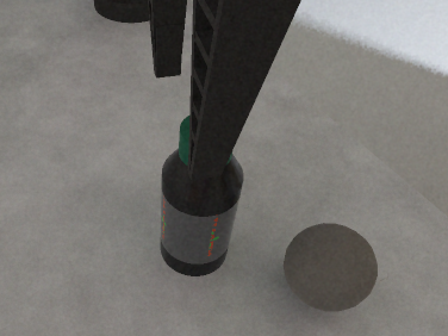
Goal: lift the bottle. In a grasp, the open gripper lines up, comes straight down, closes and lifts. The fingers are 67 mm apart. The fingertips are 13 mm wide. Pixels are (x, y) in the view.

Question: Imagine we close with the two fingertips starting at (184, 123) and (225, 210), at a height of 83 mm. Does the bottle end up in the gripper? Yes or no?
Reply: Yes
